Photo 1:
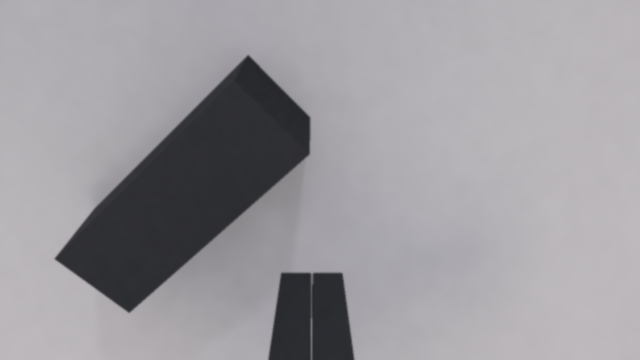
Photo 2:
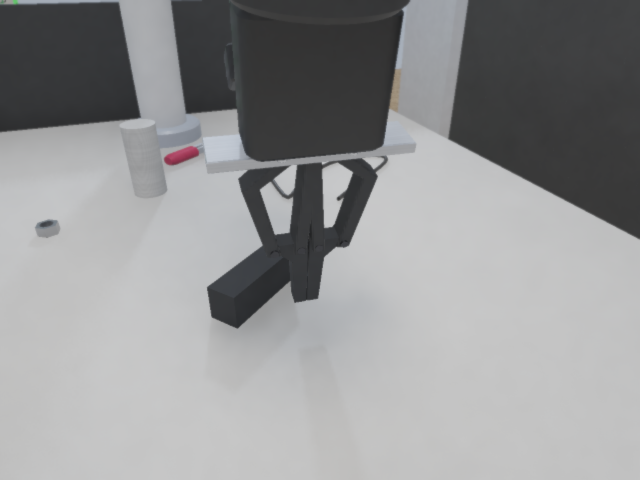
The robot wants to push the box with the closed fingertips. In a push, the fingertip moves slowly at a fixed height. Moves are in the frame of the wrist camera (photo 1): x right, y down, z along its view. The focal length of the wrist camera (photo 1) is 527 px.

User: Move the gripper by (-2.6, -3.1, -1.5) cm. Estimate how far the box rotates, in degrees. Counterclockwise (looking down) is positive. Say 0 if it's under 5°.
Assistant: 35
